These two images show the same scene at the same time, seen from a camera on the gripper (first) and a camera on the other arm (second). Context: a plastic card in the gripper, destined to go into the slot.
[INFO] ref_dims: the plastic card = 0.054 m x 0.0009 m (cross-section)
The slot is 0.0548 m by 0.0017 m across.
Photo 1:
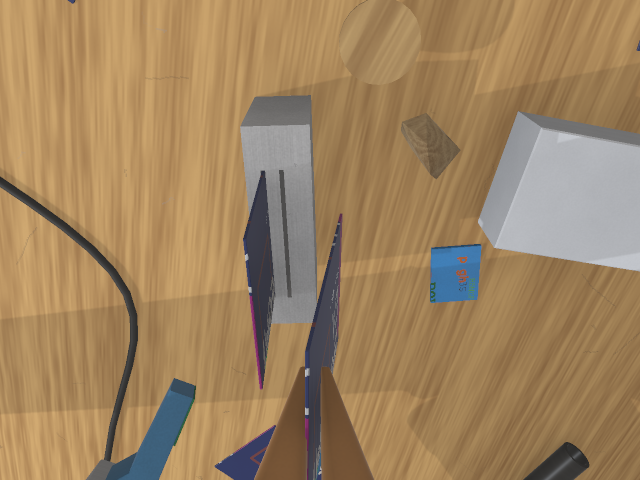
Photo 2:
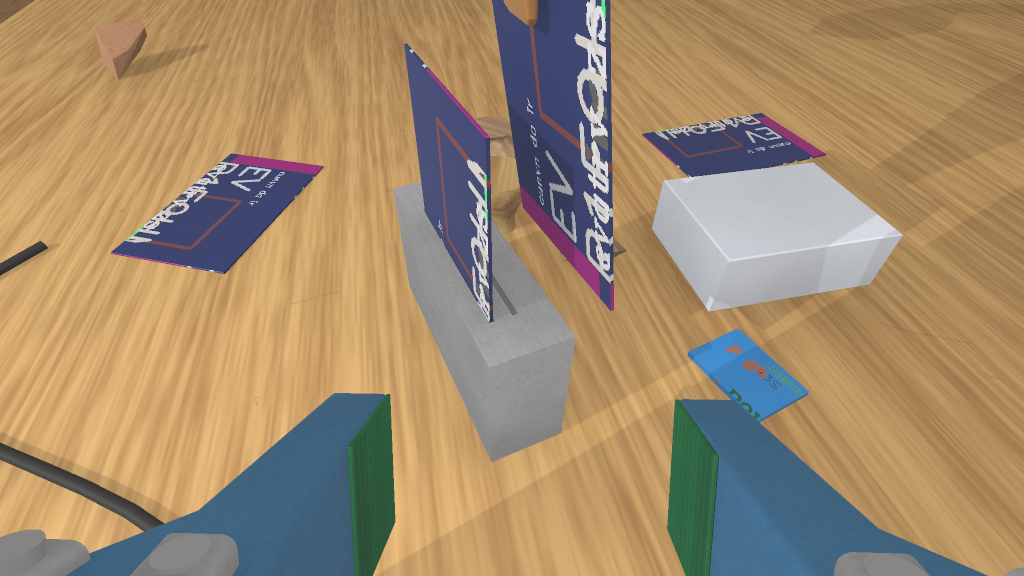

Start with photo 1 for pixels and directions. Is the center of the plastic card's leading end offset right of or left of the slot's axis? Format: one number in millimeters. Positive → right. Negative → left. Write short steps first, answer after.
Tip at (339, 279), slot at (285, 237)
Gap along the axis ≈ 5.4 mm
Pushed straight in, it lands at (338, 271)
Its miss has a component of 53.3 px right
Scale that way ≈ 2.57 px/mm
Offset = 53.3 / 2.57 = 20.7 mm
So: 20.7

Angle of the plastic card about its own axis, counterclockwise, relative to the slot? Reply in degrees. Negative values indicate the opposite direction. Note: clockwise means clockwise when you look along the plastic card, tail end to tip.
-2

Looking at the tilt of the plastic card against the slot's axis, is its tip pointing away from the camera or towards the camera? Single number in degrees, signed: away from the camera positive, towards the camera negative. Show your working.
Tip at (339, 279)
50 mm back along its center line: (324, 356)
If it were straight, that would be at (345, 368)
The difference has a component of 11.3 px towards the camera
At about 2.58 px/mm, that's 11.3 / 2.58 = 4.4 mm
Its tail end leans asin(4.4 / 50) = 5° that way, so its tip points away from the camera
So: 5

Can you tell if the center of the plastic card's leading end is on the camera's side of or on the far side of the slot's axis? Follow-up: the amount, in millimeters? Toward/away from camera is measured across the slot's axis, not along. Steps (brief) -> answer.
Photo 1: tip at (339, 279), slot at (285, 237)
Photo 2: tip at (562, 252), slot at (475, 252)
Let g be the gap along the axis, d the offset away from photo 1's camera, and s the offset to the right in photo 1
s ≈ 20.7 mm
In photo 1 it looks 13.4 mm out along the axis: 0.47 g + 0.88 d - 0.1 s = 13.4
In photo 2 it looks -0.9 mm out along the axis: 0.77 g - 0.61 d + 0.2 s = -0.9
Solving: g = 5.2 mm, d = 14.8 mm
So: Far side, 14.8 mm

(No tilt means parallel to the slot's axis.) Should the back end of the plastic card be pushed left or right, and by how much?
Right, 7°

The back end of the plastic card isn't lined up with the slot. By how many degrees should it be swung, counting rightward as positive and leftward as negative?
+7°
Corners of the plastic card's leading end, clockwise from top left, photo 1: (340, 216), (342, 216), (338, 335), (336, 335)
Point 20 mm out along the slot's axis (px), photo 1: (282, 264)
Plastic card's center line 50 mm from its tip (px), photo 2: (545, 73)
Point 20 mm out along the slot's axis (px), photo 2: (473, 195)
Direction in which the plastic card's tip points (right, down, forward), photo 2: [0.14, 0.74, 0.66]
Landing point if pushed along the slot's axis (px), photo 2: (560, 266)
